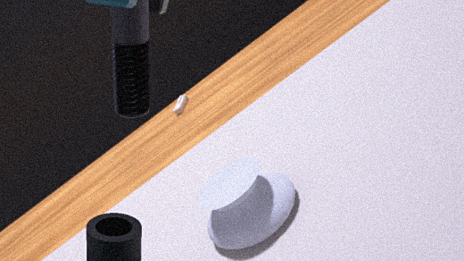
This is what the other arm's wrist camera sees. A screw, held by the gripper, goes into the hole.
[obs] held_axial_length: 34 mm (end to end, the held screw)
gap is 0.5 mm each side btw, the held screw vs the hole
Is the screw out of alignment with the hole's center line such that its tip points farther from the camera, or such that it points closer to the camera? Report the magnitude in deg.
Farther, 8.9°

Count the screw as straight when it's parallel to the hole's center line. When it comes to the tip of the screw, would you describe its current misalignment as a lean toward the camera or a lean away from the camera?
Away

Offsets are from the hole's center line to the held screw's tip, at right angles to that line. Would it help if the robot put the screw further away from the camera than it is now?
Yes

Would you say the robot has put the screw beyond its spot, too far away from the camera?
No

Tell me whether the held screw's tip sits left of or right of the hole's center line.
Right

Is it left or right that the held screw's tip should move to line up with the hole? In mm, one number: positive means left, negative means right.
4.0

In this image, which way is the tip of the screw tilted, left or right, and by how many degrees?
Right, 2.1 degrees

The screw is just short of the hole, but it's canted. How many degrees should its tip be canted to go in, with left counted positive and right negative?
+2.1°

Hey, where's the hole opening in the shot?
[113, 226]

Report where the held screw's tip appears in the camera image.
[131, 110]

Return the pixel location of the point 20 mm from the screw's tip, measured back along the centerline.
[129, 20]

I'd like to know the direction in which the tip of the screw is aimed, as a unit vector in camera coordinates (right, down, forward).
[0.04, 0.90, 0.43]

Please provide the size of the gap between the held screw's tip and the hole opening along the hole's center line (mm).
30.1 mm

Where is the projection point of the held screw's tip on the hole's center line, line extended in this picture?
[113, 107]

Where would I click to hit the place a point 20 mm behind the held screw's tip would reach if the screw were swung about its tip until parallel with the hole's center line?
[132, 17]

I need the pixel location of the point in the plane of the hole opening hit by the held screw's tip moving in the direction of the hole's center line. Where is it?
[130, 231]
